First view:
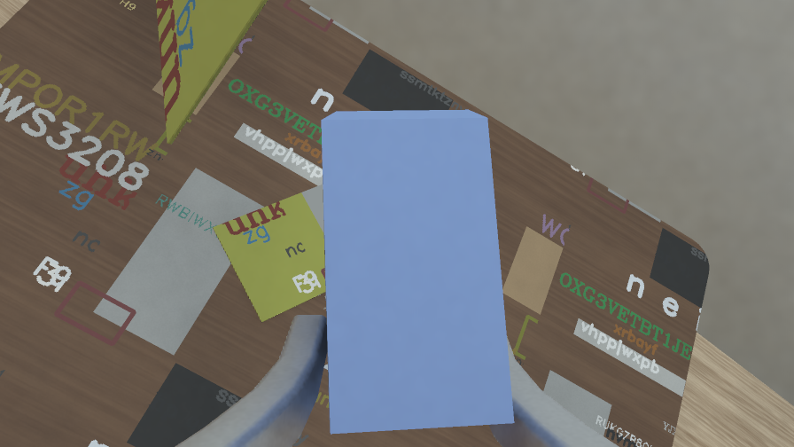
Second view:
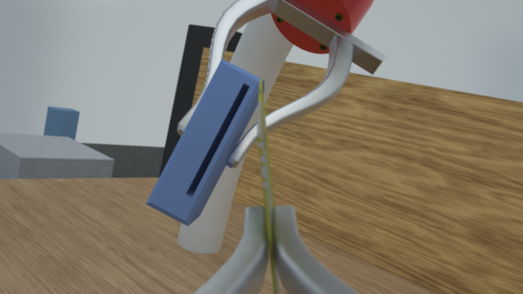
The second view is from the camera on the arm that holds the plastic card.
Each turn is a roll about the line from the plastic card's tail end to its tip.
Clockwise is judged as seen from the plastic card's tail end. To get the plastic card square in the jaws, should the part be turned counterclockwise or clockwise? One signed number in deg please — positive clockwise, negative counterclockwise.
+3.5
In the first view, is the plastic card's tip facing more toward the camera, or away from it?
toward
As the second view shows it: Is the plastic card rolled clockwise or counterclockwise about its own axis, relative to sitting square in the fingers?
counterclockwise
